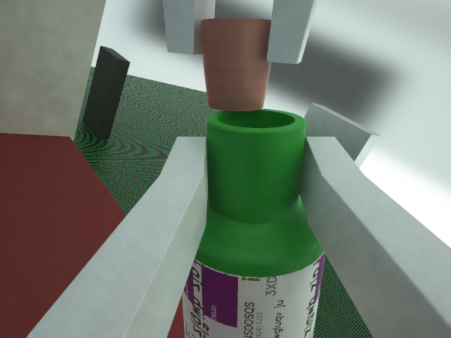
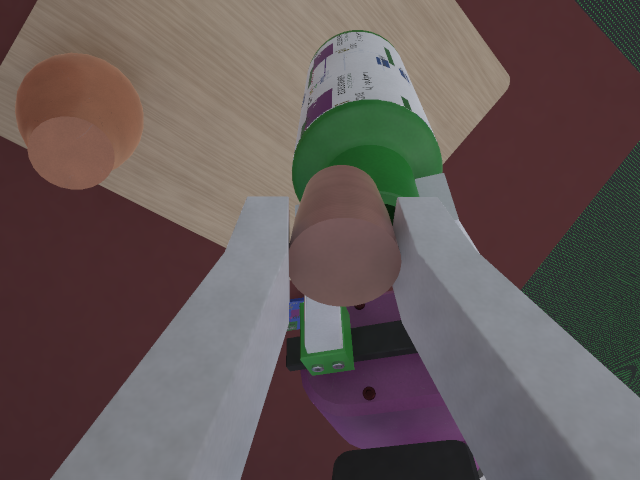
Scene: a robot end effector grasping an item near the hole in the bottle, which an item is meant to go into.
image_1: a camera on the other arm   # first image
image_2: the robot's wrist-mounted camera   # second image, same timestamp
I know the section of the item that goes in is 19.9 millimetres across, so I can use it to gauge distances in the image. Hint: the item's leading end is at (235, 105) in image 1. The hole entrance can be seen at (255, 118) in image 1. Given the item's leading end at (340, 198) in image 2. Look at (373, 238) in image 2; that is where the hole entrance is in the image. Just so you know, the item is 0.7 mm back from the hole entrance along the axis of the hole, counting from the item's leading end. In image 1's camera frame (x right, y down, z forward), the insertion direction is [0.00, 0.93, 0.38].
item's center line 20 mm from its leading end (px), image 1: (237, 36)
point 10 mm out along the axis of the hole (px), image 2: (376, 265)
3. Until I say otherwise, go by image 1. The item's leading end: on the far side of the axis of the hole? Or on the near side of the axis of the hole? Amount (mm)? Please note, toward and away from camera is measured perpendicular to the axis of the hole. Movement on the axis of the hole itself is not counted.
far side, 13 mm
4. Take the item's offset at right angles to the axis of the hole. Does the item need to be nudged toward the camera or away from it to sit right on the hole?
Toward it
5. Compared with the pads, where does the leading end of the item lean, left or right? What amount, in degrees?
right, 4°
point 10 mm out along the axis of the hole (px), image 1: (257, 80)
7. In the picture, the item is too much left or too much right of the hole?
Too much left
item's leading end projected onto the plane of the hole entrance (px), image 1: (235, 108)
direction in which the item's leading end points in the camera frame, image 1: [-0.01, 0.93, 0.36]
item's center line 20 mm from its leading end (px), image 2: (343, 252)
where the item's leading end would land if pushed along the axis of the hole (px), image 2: (340, 197)
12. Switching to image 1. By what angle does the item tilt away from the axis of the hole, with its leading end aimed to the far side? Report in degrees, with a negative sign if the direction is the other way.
-1
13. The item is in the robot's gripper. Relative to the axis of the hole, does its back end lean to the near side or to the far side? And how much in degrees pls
far side, 1°
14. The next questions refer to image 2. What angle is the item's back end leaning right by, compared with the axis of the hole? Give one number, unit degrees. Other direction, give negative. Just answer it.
1
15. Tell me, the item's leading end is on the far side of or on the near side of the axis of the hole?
near side
